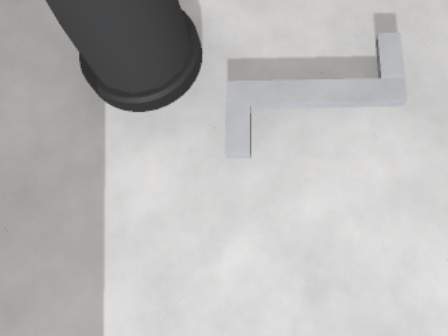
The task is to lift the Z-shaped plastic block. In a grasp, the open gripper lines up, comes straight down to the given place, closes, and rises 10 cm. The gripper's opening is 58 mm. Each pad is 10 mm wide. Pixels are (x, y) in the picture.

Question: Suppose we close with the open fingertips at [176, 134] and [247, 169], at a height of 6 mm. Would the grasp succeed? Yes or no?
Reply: No
